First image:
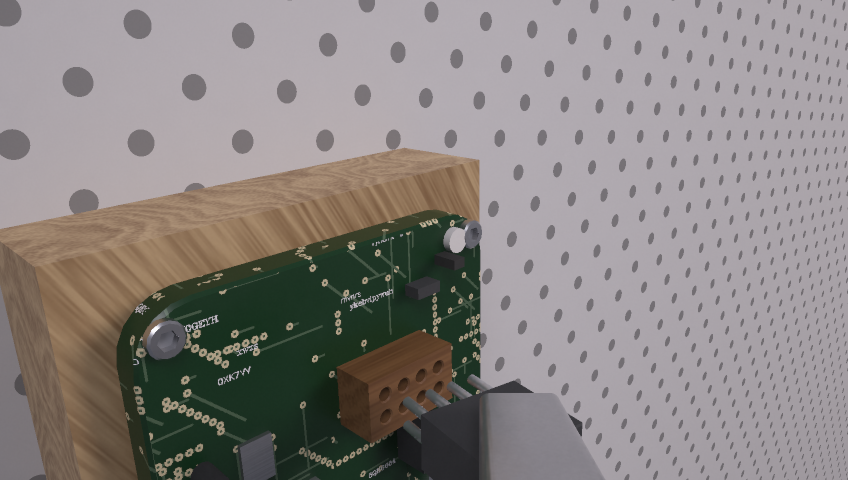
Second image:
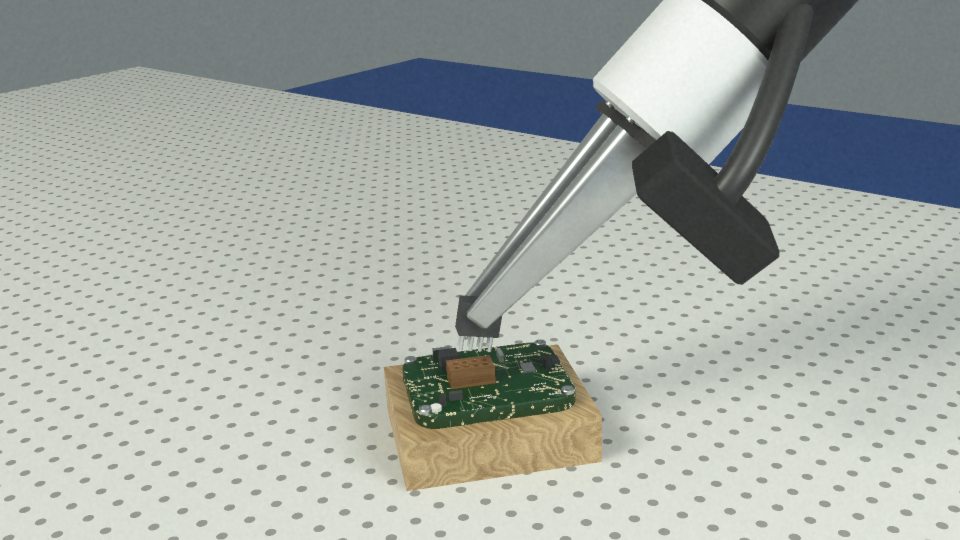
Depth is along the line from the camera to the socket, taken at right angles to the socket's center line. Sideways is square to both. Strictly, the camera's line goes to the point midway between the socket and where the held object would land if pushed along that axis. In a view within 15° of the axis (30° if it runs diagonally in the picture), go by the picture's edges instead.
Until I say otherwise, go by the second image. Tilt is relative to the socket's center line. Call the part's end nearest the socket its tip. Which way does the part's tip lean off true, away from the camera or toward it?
Toward

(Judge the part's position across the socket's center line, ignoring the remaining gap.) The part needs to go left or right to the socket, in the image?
Left

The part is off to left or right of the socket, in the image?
Right

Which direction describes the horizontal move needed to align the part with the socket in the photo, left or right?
Left

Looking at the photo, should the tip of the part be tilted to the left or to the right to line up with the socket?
To the right.

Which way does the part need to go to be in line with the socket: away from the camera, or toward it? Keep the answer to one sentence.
It needs to go away from the camera.
